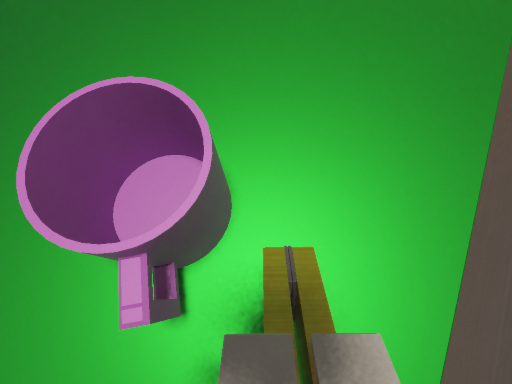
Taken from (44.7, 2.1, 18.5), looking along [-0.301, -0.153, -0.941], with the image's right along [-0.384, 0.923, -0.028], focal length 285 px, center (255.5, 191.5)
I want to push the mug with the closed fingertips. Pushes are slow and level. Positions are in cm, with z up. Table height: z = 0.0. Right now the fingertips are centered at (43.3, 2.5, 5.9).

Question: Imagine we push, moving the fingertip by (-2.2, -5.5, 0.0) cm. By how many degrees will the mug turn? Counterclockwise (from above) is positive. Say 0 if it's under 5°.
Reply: 20

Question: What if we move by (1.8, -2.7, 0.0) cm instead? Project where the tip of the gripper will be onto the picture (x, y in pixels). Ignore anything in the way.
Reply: (213, 278)

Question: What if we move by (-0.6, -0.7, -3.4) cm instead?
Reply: (273, 255)

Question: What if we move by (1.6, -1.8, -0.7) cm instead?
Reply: (235, 283)

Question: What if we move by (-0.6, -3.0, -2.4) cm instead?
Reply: (234, 236)
